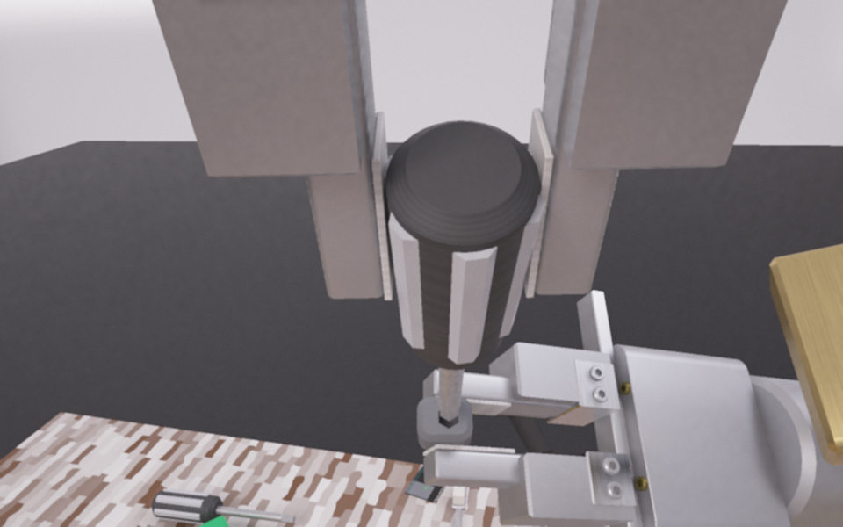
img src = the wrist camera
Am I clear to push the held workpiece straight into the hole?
Yes. It's lined up and straight, so guide it straight in.
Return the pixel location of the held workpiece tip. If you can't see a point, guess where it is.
[448, 410]
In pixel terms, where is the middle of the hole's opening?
[448, 417]
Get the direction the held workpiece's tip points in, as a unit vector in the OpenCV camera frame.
[0.02, 0.48, 0.88]
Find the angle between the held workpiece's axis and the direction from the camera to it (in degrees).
15.4 degrees
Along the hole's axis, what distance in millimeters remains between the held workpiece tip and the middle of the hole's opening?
Hard to tell when looking along the axis: about 0 to 14 mm. A look from the side would help.
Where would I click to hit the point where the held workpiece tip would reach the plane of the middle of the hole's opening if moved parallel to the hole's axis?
[448, 417]
